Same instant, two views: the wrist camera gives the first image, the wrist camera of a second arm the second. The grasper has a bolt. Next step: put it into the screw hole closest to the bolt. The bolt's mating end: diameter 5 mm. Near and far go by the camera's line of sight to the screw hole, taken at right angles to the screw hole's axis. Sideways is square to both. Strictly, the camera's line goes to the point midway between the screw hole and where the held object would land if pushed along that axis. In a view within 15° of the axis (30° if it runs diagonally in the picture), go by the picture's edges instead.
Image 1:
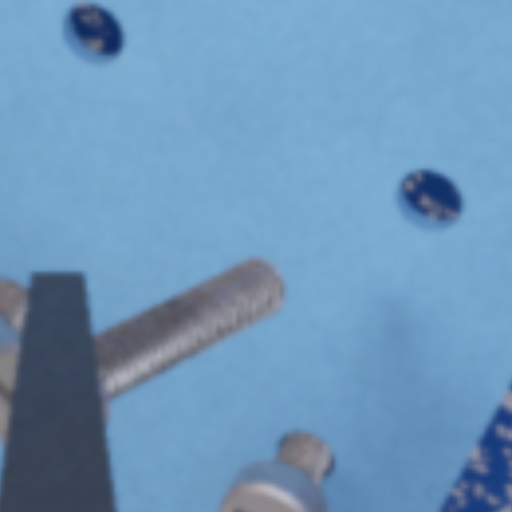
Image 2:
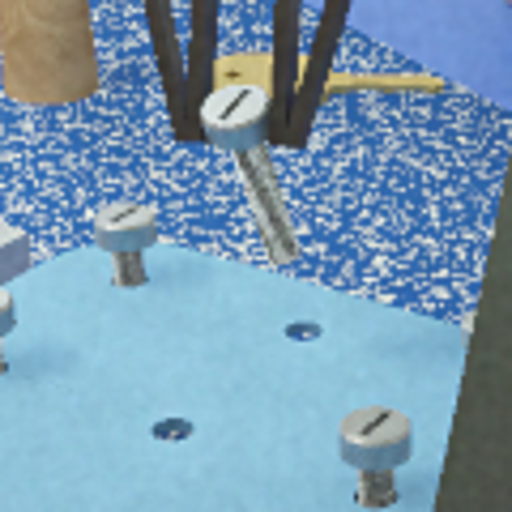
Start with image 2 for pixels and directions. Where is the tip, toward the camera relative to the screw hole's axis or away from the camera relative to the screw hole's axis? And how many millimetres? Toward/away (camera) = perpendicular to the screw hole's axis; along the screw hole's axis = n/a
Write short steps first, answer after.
Image 2: tip at (284, 254), screw hole at (304, 331)
Image 1: tip at (263, 285), screw hole at (429, 200)
Let g be the gap along the axis, d the offset away from image 2's camera, and s the offset to the right in image 2
s ≈ -2.5 mm
In image 2 it looks 11.1 mm out along the axis: 0.87 g + 0.49 d = 11.1
In image 1 it looks 12.3 mm out along the axis: 0.57 g - 0.51 d + 0.65 s = 12.3
Solving: g = 17.3 mm, d = -8.0 mm
So: toward, 8.0 mm
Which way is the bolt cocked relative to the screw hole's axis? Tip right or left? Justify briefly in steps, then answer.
Tip at (284, 254)
20 mm back along its center line: (249, 149)
If it were straight, that would be at (280, 125)
The difference has a component of 31.6 px left
At about 7.41 px/mm, that's 31.6 / 7.41 = 4.3 mm
Its rear end leans asin(4.3 / 20) = 12° that way, so its tip points right
So: right
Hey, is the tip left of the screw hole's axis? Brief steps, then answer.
Tip at (284, 254), screw hole at (304, 331)
Gap along the axis ≈ 17.3 mm
Pushed straight in, it lands at (287, 358)
Its miss has a component of 17.1 px left
Scale that way ≈ 6.76 px/mm
Offset = 17.1 / 6.76 = 2.5 mm
So: yes
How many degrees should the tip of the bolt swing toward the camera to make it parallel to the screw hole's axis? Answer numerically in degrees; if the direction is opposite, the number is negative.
16
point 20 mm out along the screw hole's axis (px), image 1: (353, 327)
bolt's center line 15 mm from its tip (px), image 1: (139, 348)
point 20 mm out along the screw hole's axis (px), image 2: (300, 212)
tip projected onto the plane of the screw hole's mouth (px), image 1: (333, 180)
